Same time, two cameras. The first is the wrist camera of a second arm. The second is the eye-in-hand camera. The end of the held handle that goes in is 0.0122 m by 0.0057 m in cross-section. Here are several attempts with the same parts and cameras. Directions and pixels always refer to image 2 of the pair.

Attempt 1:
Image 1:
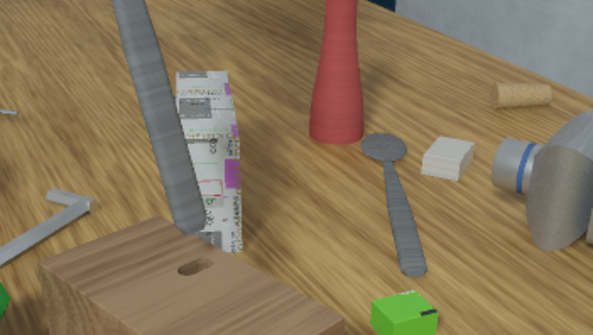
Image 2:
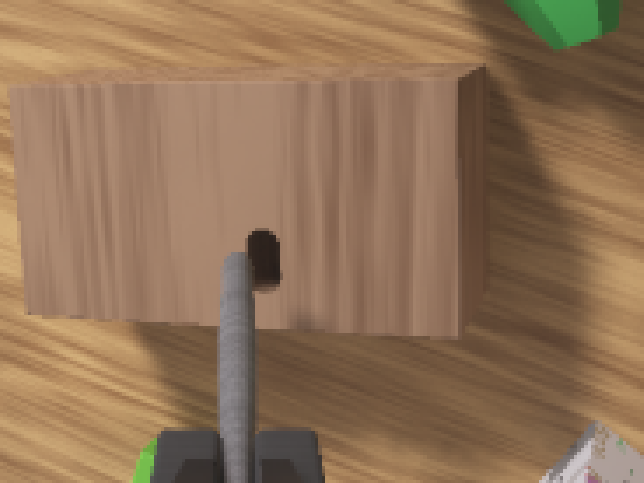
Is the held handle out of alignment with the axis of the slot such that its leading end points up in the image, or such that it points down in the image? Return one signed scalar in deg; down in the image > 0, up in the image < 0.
2

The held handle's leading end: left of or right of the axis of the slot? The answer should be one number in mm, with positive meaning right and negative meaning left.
-0.6

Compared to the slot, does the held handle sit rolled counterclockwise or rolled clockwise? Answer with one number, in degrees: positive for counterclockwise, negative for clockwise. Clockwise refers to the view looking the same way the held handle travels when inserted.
-2

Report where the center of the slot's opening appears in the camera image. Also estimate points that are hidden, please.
[263, 261]

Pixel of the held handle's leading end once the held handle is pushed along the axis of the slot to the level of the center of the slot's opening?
[260, 261]

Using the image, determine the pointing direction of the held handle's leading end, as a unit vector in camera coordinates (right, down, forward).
[0.00, -0.18, 0.98]

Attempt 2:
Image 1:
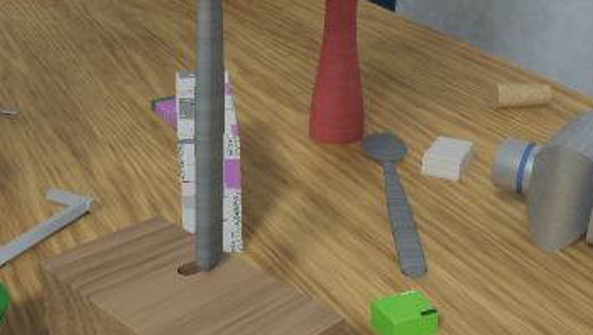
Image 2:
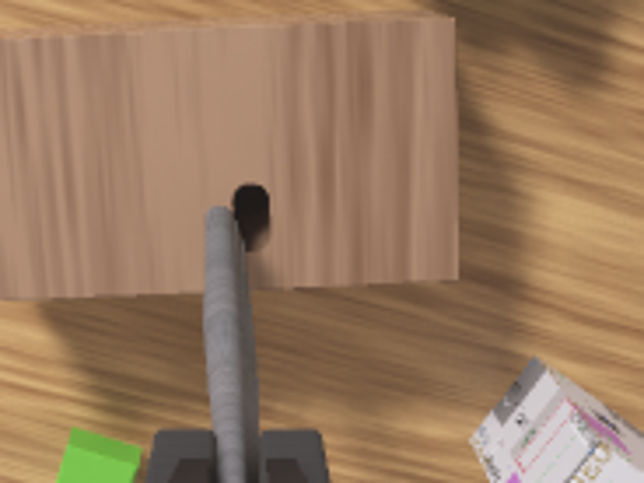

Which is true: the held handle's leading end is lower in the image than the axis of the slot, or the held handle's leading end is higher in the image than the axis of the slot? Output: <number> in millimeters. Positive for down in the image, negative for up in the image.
2.0

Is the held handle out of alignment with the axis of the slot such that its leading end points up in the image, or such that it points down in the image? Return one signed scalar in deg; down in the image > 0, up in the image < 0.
-4

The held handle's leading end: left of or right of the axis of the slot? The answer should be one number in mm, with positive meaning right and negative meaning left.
-5.2

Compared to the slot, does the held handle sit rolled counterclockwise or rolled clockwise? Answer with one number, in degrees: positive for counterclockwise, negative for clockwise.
16

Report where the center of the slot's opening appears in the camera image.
[251, 218]

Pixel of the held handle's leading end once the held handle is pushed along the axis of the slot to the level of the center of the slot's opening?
[224, 228]

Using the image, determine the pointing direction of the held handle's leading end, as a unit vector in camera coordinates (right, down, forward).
[-0.03, -0.28, 0.96]

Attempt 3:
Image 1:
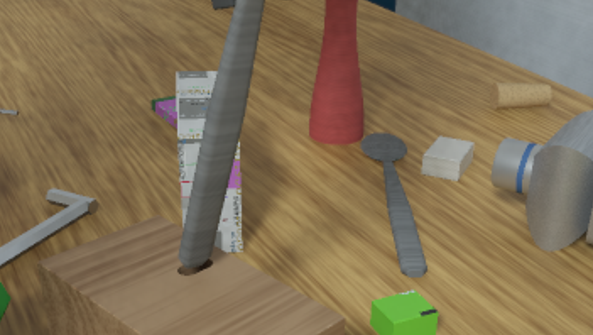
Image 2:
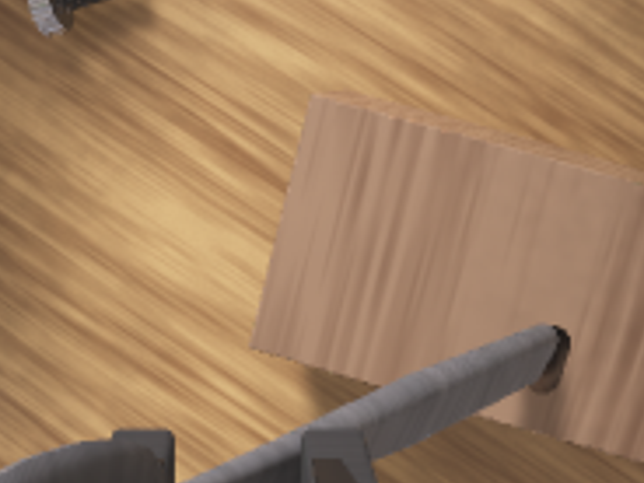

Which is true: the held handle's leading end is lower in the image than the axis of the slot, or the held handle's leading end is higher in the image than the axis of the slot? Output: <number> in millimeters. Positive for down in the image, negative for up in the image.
-2.4

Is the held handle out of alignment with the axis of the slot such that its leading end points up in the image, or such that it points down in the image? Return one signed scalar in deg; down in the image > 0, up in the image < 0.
4

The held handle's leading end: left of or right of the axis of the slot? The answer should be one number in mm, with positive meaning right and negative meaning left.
-1.0

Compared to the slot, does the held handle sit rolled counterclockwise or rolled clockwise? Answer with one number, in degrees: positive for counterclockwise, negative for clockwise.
-10

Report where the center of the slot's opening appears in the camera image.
[547, 359]

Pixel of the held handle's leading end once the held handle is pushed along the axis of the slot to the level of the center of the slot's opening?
[542, 347]

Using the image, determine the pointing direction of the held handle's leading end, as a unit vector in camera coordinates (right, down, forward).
[0.53, -0.05, 0.85]

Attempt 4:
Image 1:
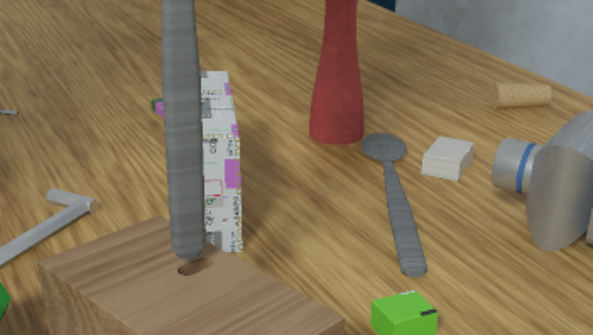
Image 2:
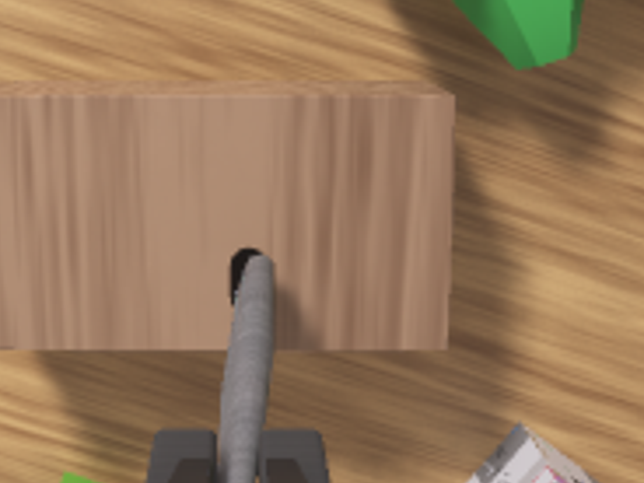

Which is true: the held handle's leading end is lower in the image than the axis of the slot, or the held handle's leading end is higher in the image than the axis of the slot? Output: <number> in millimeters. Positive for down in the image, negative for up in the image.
-1.3

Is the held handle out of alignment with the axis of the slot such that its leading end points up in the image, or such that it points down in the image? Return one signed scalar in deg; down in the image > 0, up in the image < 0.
0

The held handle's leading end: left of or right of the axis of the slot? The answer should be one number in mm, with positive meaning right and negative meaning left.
1.4

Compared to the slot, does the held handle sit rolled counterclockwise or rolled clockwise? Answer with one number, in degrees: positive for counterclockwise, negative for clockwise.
-18

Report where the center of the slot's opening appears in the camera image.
[248, 281]

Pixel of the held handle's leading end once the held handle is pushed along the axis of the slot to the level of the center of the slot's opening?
[255, 274]

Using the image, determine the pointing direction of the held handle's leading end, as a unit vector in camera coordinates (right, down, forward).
[0.03, -0.18, 0.98]

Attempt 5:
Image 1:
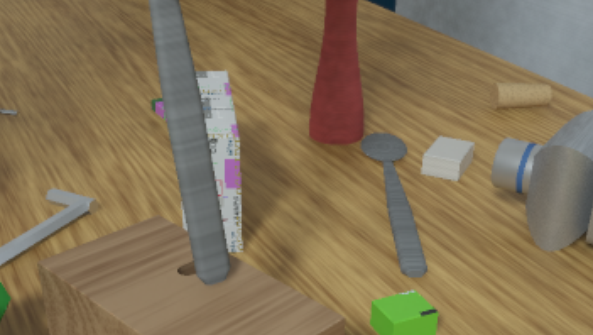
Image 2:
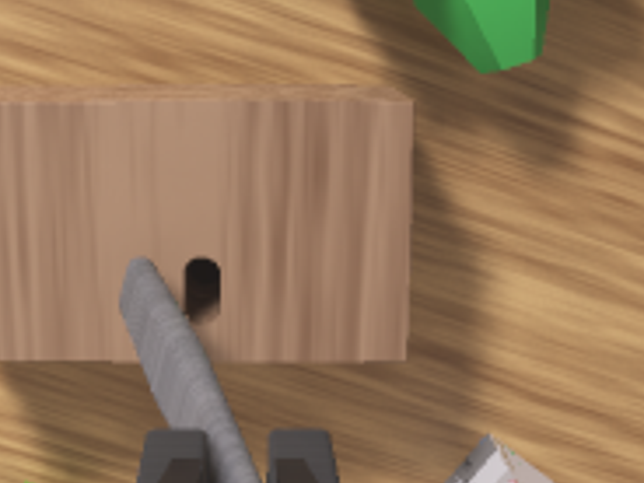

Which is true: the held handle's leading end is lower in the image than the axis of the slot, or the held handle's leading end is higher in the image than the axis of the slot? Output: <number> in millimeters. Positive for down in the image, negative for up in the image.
-1.8

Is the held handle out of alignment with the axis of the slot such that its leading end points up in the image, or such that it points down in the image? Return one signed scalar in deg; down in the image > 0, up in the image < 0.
0

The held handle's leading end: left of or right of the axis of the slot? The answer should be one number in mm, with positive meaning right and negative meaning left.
-13.1

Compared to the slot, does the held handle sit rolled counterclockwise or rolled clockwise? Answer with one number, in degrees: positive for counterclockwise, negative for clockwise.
-14

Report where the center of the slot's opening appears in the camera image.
[202, 291]

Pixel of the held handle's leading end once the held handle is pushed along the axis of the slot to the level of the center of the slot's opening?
[135, 282]

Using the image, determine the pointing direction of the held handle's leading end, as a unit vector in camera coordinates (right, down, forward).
[-0.19, -0.17, 0.97]

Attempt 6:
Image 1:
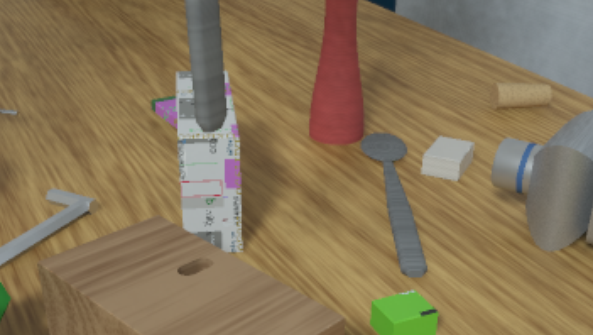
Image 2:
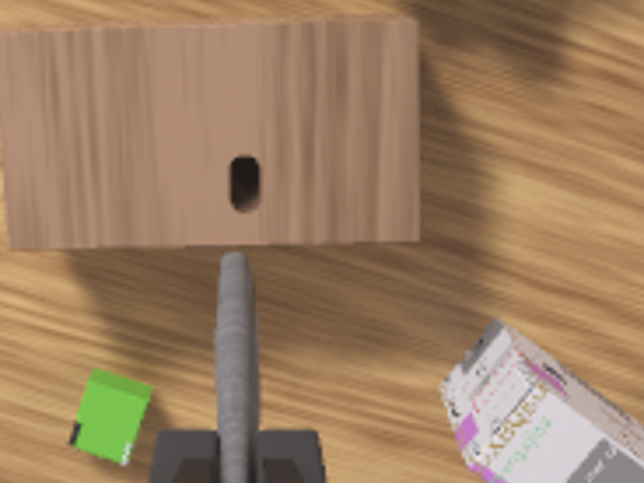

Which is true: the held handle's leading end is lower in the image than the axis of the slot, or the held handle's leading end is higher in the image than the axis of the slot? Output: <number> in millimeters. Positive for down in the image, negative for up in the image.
10.0

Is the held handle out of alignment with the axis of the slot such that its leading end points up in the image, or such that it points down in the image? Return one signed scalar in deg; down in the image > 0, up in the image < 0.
1

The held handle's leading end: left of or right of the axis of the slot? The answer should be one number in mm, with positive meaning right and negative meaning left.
-0.1

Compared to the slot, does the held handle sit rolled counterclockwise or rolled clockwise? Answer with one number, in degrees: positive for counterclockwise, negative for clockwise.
8

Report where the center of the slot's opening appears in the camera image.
[245, 184]

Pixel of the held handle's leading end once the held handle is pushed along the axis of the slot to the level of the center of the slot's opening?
[244, 226]

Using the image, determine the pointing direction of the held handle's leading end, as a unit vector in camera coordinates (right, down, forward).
[0.00, -0.18, 0.98]
